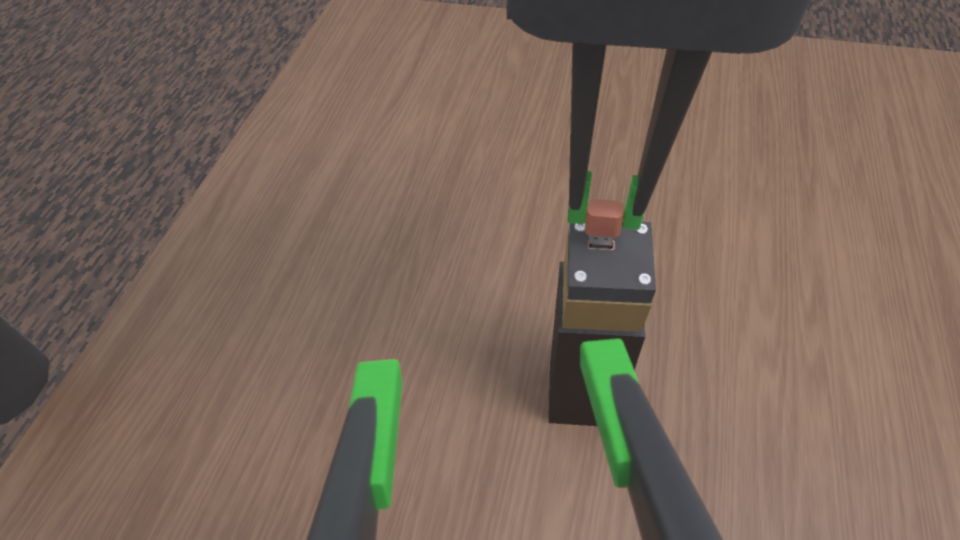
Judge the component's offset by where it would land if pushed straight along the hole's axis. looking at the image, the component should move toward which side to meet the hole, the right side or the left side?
the right side
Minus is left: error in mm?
-1 mm
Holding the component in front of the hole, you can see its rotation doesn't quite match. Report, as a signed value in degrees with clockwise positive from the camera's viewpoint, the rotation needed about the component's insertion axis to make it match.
-5 degrees
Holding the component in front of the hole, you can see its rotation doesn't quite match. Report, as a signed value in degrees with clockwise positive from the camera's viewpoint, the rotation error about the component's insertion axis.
+5 degrees
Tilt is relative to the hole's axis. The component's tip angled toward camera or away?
away
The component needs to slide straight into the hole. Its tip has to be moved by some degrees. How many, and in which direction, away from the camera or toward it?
3 degrees, toward the camera.
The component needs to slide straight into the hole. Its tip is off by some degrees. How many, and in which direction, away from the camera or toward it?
3 degrees, away from the camera.
